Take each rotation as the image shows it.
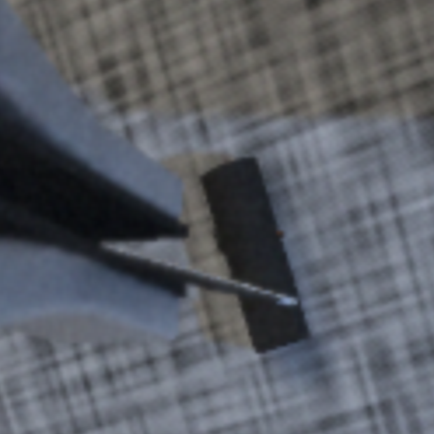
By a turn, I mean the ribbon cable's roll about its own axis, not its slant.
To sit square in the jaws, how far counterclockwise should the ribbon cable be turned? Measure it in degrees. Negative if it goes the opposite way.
16

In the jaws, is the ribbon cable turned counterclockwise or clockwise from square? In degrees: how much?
clockwise, 16°
